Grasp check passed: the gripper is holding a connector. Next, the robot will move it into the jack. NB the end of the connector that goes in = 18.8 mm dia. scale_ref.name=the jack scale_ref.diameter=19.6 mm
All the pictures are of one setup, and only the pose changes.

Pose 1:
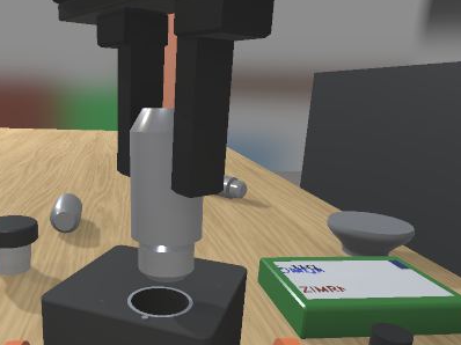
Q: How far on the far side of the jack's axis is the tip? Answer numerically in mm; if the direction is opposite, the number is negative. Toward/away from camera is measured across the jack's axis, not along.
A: 4.9

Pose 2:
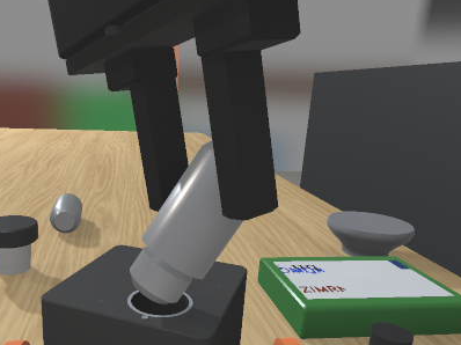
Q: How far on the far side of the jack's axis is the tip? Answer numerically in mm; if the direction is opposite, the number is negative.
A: -2.7

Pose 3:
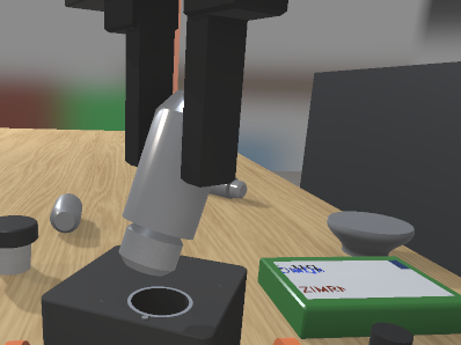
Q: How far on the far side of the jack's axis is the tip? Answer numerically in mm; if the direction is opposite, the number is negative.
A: -3.8
